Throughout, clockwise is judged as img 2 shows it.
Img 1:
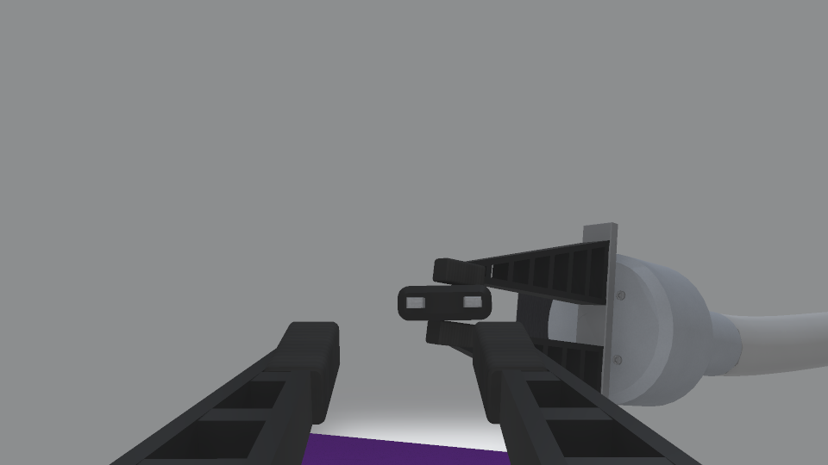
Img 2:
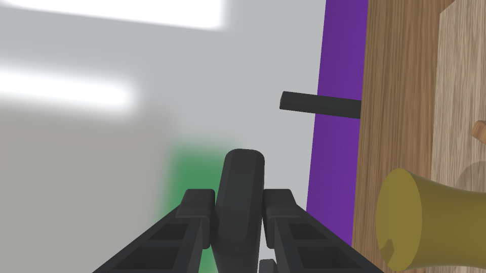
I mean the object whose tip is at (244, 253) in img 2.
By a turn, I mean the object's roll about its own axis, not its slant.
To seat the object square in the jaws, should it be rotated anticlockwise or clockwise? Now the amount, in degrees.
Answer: Anticlockwise, 8°
